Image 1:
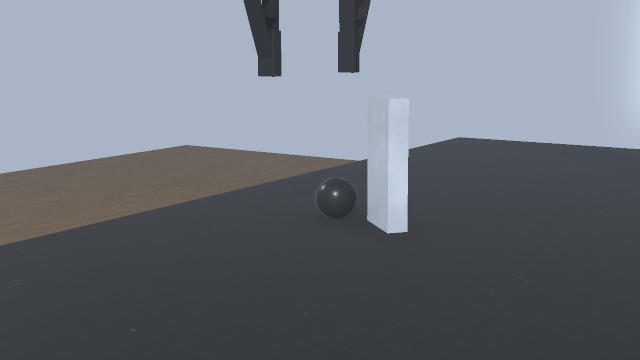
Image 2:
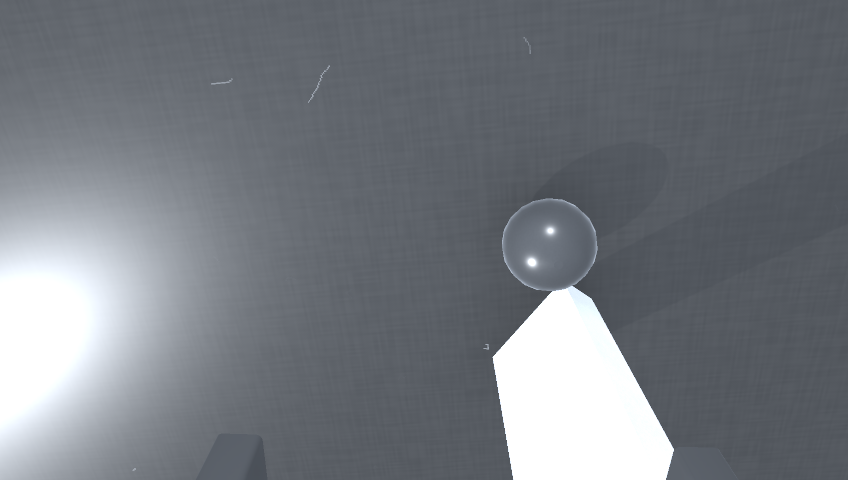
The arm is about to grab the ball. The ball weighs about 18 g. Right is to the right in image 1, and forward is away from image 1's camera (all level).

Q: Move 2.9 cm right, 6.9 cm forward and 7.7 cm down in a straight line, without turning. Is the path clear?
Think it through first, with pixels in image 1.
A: Path of the gripper's tip: (311, 74) to (342, 152)
Height above the table: 13.4 cm to 5.7 cm
Nothing is in the way.
Answer: Yes
